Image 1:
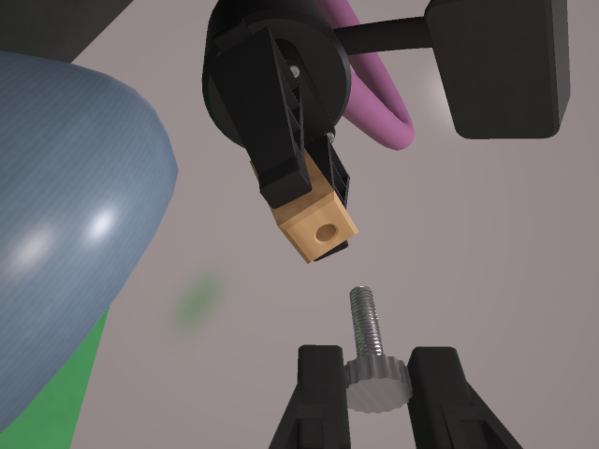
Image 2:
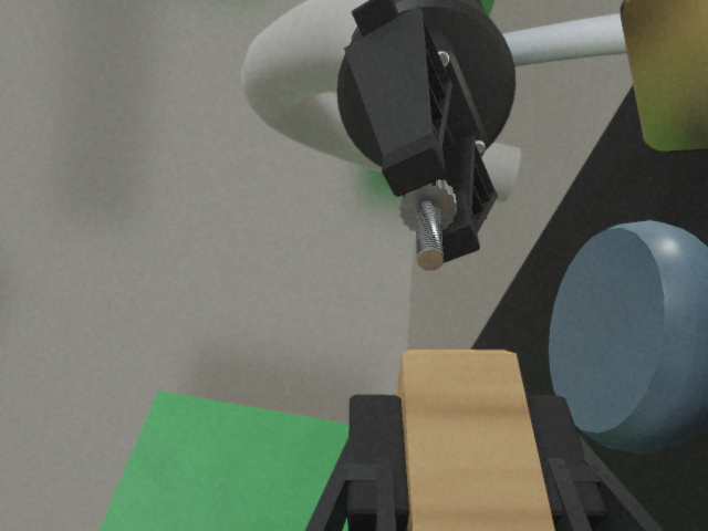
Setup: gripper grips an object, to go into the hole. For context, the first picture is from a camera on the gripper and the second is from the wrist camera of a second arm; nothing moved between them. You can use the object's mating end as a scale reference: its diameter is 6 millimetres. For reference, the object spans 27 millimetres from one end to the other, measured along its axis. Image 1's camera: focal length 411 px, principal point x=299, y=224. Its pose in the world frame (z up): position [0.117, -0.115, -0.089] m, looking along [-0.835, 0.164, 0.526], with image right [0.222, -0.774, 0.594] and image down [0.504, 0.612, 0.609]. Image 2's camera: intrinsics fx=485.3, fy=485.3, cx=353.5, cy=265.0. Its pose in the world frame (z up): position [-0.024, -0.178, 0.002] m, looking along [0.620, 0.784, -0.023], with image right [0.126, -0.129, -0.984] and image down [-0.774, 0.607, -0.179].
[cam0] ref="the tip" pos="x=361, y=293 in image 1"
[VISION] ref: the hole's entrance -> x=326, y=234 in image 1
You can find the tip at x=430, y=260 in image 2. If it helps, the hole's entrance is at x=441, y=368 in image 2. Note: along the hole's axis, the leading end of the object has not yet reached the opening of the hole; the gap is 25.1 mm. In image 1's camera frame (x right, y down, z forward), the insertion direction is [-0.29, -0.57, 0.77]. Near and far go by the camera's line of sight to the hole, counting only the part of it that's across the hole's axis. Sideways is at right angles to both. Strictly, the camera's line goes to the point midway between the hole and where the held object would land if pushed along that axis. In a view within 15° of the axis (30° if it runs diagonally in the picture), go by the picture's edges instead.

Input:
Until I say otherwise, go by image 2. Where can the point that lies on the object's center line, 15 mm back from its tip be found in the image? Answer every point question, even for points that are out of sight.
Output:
x=428, y=224
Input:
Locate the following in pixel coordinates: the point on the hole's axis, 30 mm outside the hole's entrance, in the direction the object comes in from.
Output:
x=427, y=243
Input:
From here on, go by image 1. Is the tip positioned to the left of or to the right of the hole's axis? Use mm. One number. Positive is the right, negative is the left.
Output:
0.1
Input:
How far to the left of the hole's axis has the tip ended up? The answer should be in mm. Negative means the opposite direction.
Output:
-0.1
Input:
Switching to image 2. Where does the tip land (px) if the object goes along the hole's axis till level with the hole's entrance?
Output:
x=442, y=368
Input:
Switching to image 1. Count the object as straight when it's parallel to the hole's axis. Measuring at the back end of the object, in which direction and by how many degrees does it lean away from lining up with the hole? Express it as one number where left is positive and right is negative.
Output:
+17°
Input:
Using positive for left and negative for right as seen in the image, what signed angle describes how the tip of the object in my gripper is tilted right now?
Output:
-17°
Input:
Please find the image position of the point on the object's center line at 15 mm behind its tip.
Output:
x=368, y=345
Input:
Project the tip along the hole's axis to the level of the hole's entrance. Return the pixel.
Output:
x=326, y=233
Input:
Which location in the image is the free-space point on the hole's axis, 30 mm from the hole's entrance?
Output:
x=369, y=307
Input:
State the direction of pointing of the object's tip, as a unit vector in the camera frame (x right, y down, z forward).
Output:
[0.00, -0.64, 0.77]
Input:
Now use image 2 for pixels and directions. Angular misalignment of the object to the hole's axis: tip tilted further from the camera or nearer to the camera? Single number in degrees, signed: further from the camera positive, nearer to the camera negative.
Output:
-17
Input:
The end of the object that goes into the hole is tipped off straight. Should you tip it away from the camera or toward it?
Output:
away
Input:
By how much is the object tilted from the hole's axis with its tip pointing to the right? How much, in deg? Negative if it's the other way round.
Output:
-2
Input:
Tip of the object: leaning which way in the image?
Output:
Left
